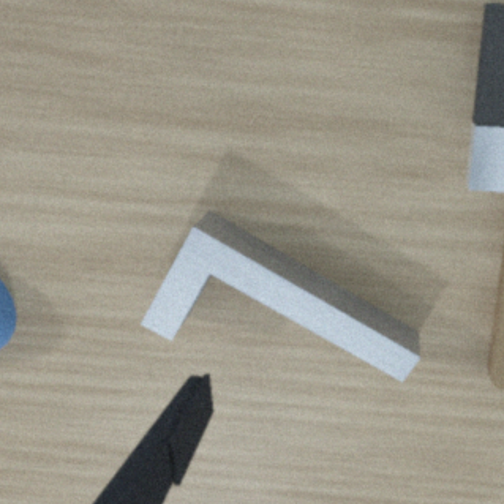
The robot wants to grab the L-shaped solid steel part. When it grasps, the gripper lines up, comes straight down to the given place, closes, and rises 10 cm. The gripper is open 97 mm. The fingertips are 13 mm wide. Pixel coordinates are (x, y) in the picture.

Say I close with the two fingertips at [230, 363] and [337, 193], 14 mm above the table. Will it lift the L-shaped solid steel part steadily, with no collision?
Yes.
